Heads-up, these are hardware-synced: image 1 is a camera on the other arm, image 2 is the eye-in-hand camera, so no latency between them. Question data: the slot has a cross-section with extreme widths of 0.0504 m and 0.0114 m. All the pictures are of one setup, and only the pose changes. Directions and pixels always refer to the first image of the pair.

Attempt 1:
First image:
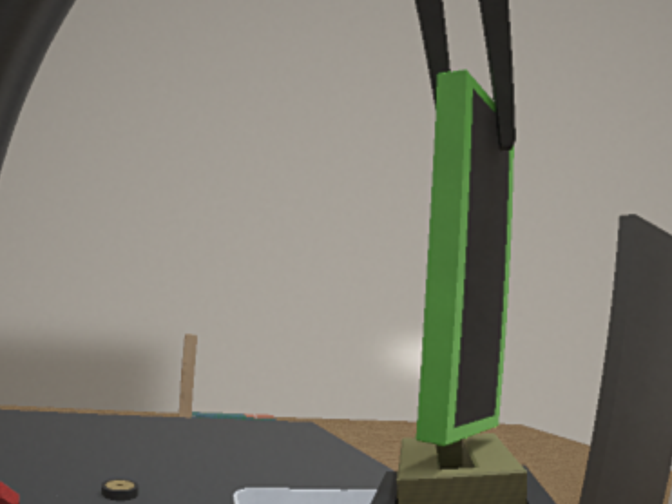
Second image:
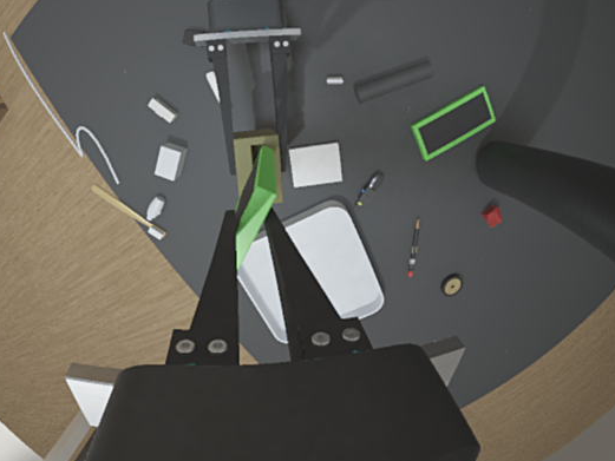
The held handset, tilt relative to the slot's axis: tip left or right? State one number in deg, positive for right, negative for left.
-7

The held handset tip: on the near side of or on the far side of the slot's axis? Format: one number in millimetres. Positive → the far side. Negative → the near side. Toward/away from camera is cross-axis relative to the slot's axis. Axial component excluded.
-1

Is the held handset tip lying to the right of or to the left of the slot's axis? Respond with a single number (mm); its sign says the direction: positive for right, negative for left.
+3
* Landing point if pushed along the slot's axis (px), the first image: (462,451)

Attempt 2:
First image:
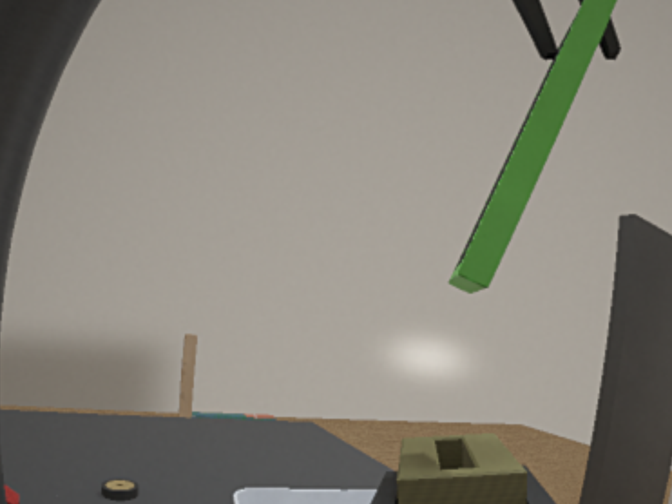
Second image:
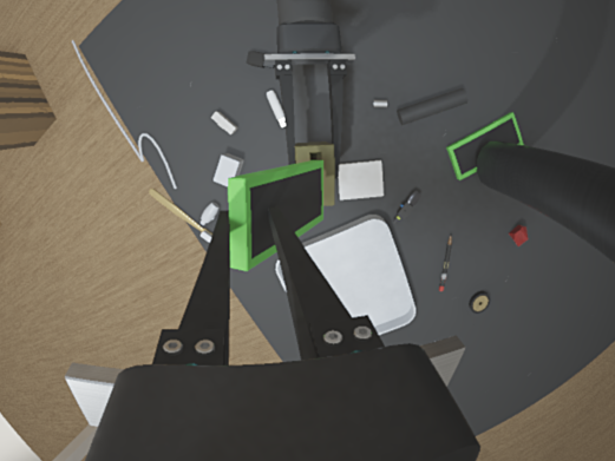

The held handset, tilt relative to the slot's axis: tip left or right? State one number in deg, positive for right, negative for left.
-28

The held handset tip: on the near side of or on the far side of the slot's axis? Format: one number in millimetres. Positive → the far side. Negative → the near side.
+1

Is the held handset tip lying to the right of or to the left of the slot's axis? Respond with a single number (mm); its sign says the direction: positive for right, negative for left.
+7

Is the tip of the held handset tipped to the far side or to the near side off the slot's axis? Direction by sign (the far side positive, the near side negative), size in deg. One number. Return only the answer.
+1
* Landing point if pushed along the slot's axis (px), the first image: (472,449)

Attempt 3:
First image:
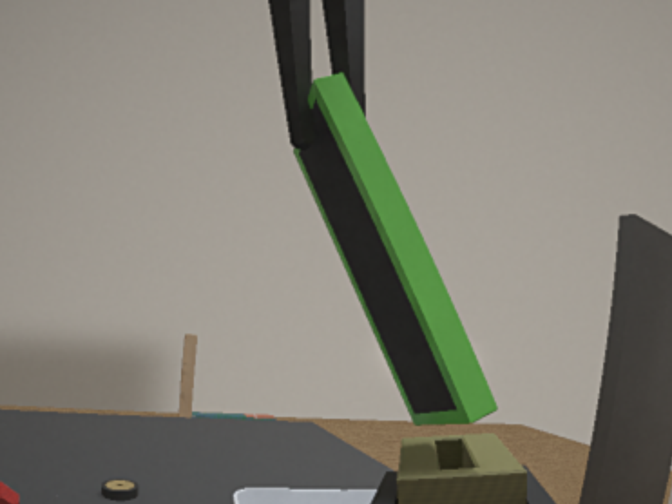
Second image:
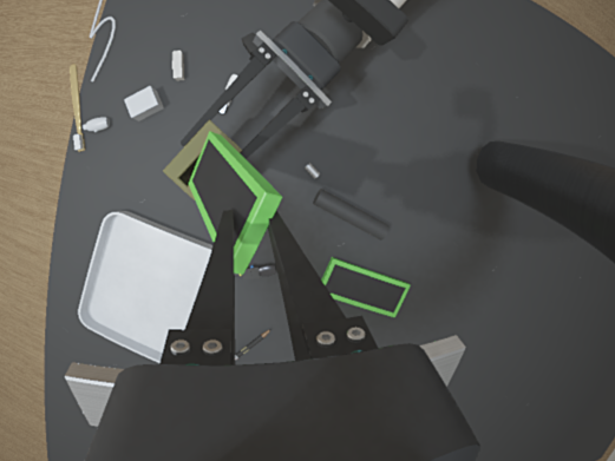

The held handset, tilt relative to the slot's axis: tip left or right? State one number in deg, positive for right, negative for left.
+21

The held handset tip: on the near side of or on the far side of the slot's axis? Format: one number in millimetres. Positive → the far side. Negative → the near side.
-4

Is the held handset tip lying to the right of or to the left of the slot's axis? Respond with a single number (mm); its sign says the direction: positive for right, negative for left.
0
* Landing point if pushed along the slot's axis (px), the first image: (453,453)

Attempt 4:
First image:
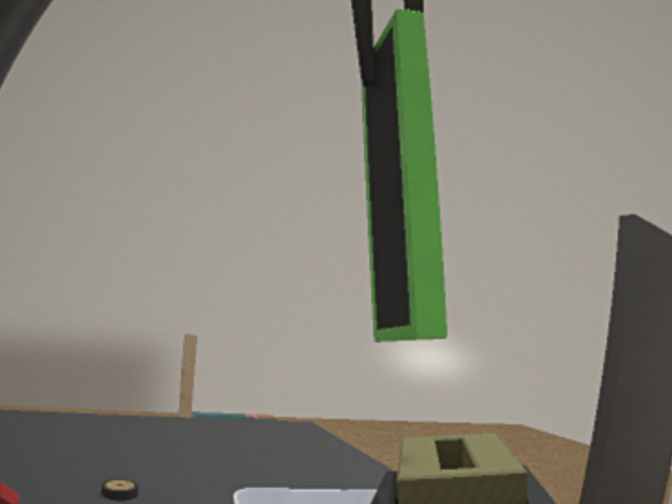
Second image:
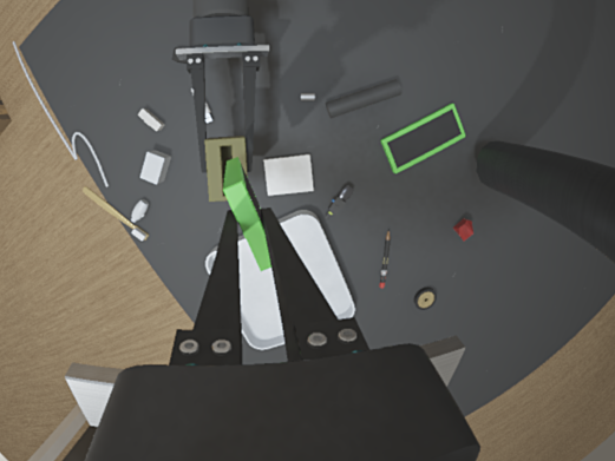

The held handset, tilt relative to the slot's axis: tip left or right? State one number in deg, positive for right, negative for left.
0

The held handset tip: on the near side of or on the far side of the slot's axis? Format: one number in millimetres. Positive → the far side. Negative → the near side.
+7

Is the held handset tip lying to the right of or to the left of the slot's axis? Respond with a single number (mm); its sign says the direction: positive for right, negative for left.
-15

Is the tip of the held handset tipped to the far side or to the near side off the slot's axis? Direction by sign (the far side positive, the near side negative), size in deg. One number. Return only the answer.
0
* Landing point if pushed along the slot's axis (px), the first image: (412,448)
